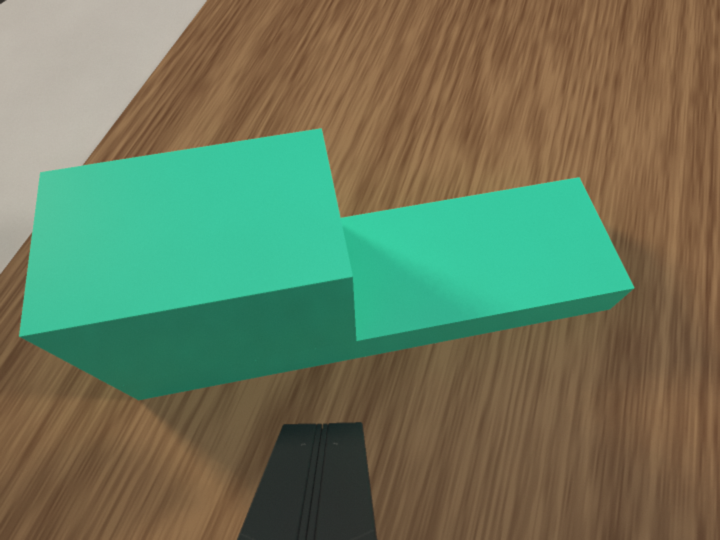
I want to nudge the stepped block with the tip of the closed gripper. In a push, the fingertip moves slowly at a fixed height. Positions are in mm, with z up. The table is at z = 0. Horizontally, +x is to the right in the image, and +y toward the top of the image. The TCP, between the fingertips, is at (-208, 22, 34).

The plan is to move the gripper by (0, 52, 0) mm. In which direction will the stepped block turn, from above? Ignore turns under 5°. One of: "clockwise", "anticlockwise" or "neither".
anticlockwise
